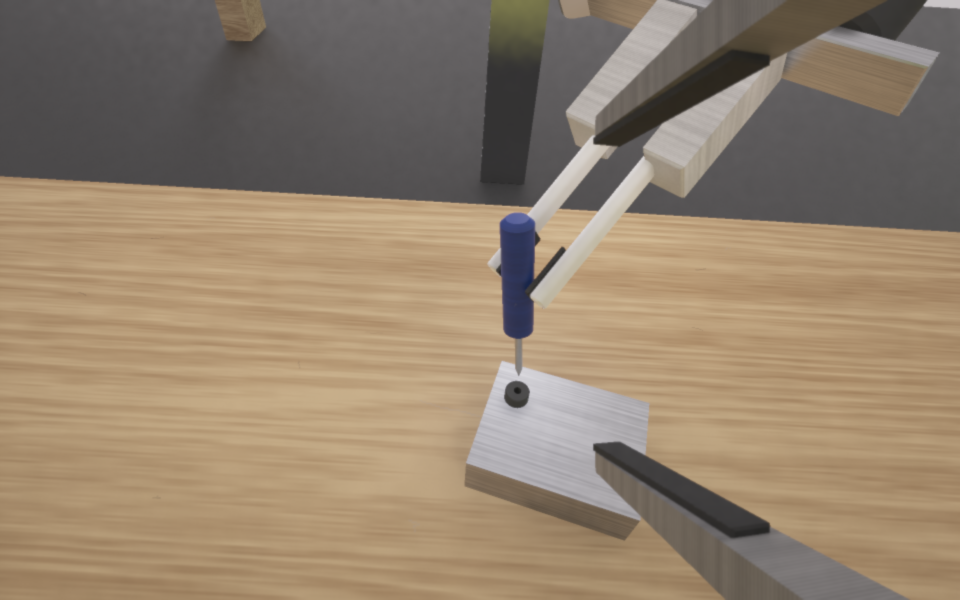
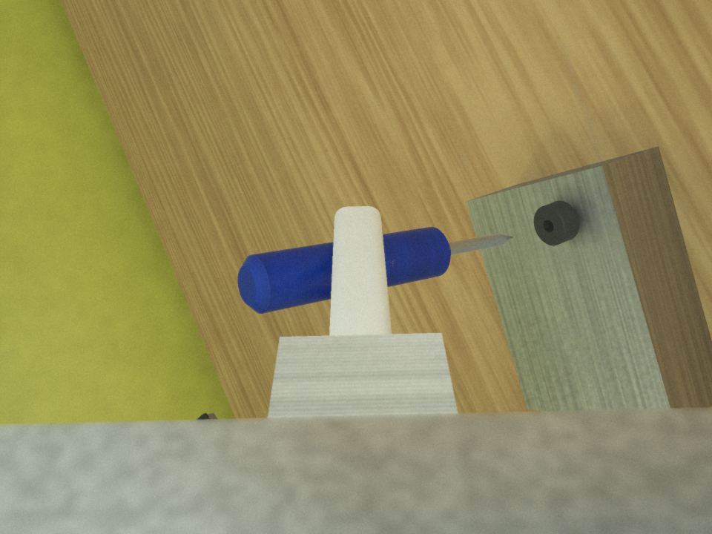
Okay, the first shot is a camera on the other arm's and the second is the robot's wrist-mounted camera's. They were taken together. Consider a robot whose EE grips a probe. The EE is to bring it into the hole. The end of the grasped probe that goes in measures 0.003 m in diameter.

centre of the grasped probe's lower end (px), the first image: (518, 375)
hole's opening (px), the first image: (517, 390)
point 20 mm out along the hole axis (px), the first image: (523, 362)
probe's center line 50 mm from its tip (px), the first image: (517, 278)
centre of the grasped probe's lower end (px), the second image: (512, 237)
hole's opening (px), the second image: (548, 226)
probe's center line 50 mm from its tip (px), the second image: (348, 267)
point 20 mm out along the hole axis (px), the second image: (491, 248)
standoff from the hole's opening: 11.8 mm
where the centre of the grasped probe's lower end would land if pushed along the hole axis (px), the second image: (545, 224)
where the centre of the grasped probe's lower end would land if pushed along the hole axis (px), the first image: (515, 391)
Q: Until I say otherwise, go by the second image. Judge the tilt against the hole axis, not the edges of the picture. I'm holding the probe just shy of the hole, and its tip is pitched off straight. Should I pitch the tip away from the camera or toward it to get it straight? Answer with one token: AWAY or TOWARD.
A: TOWARD
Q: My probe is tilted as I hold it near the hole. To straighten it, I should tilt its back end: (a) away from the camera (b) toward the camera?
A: a
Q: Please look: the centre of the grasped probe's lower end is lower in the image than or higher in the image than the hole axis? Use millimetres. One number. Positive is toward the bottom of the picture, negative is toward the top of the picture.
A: -0.7
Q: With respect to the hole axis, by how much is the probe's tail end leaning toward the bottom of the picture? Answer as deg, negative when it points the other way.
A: -7
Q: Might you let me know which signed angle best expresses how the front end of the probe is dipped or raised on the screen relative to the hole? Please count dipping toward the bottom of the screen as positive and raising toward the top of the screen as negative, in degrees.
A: +7°
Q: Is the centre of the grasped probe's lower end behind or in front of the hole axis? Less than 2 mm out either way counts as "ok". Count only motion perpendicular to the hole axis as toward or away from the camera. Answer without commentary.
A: ok
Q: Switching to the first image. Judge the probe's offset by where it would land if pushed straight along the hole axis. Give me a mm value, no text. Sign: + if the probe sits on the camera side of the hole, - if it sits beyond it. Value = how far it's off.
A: 0.9
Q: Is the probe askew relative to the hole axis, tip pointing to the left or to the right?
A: right
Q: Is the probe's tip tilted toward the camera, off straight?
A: Yes.
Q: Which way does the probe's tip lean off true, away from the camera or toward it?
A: Toward
